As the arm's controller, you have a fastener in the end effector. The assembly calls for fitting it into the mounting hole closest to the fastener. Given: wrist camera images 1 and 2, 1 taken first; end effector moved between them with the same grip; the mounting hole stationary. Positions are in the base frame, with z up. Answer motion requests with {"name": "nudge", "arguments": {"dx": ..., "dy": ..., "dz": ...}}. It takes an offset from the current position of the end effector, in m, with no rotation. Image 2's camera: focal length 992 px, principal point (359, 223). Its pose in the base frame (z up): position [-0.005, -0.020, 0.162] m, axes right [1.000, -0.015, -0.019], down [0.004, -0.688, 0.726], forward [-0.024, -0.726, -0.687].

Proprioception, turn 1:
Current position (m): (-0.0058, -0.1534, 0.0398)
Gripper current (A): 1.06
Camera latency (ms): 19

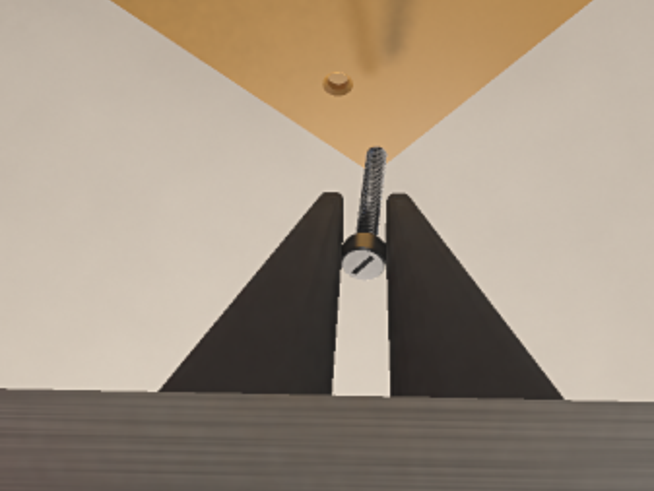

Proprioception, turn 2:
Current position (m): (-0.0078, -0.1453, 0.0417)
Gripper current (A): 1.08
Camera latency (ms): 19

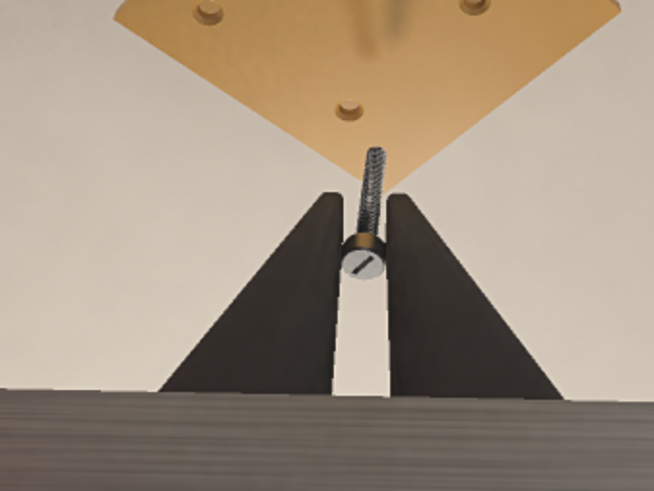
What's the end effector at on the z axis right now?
0.0417 m
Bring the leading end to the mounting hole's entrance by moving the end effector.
{"name": "nudge", "arguments": {"dx": -0.0055, "dy": 0.0002, "dz": -0.0126}}
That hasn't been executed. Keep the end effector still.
{"name": "nudge", "arguments": {"dx": 0.0000, "dy": 0.0000, "dz": 0.0000}}
